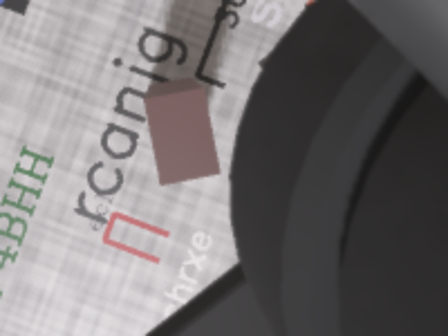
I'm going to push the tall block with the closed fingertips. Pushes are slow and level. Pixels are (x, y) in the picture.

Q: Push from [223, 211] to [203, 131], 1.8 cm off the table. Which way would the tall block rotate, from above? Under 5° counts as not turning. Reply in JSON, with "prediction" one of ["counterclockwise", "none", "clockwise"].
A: {"prediction": "counterclockwise"}

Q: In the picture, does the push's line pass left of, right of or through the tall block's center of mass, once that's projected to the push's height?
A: Right of it

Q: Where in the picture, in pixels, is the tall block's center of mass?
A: [177, 120]
